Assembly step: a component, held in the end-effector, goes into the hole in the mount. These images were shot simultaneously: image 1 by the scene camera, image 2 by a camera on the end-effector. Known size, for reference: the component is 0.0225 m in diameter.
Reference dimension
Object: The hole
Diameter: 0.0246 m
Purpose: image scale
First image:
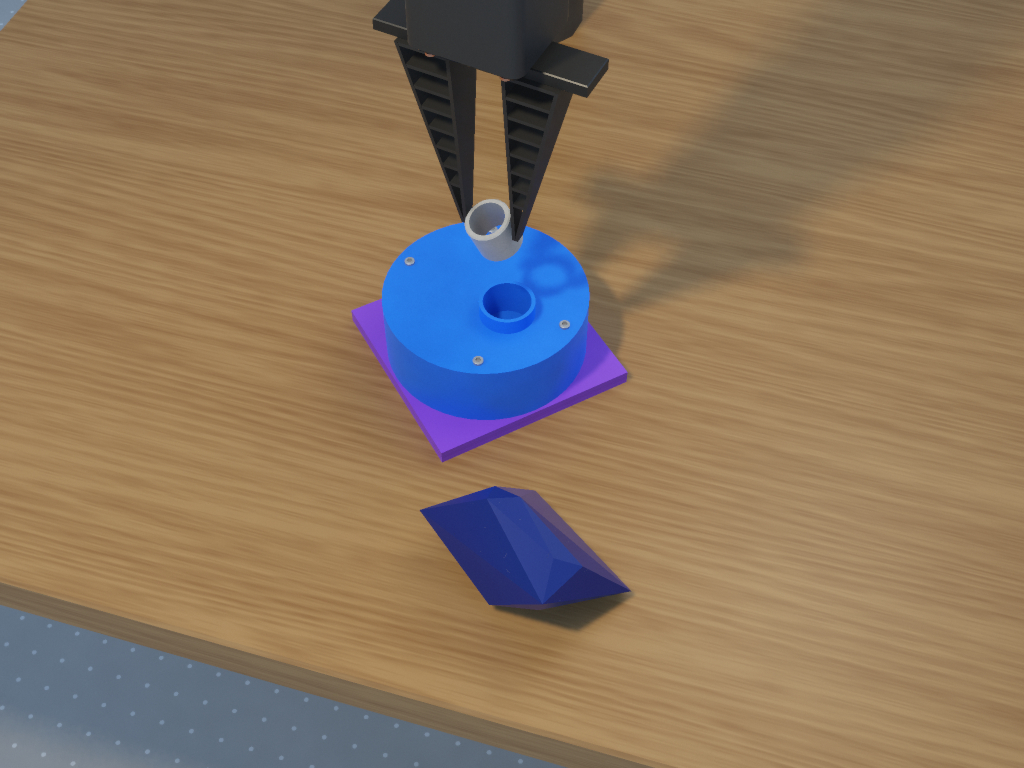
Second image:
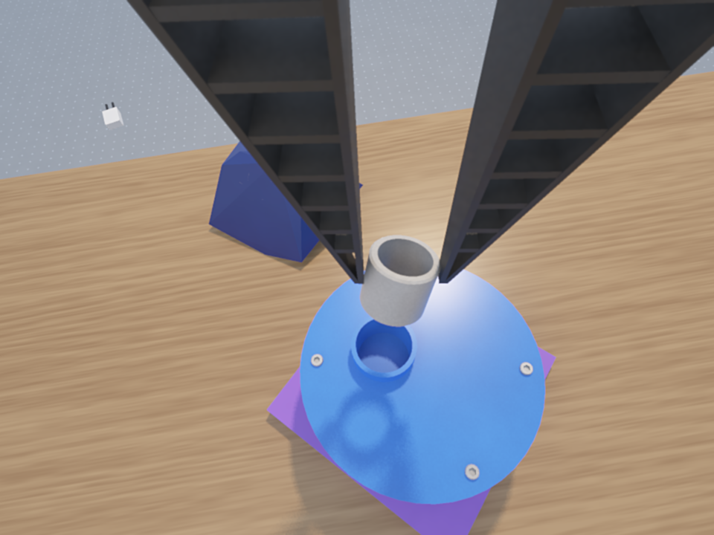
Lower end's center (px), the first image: (500, 240)
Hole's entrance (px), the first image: (507, 301)
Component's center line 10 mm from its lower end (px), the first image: (493, 229)
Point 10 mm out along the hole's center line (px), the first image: (507, 287)
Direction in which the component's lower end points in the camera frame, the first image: [0.32, 0.42, 0.85]
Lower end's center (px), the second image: (392, 300)
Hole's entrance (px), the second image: (383, 344)
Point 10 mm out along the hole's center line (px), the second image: (384, 336)
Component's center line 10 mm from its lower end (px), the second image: (398, 279)
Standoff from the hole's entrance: 43.3 mm
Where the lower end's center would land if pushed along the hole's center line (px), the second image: (389, 340)
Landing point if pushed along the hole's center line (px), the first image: (501, 301)
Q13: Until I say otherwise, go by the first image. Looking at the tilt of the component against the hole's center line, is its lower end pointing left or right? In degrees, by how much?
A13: 18 degrees right
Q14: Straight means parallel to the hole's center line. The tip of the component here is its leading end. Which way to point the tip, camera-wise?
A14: Toward the camera.
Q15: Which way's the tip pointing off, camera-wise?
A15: Away from the camera.
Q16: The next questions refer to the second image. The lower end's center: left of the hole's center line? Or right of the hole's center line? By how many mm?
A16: 2.2 mm right
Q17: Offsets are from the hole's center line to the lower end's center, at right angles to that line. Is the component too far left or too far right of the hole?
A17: right
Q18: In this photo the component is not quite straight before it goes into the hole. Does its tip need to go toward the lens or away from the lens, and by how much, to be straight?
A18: Away from the lens, 20°
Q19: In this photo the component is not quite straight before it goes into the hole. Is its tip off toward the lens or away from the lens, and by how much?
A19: Toward the lens, 20°
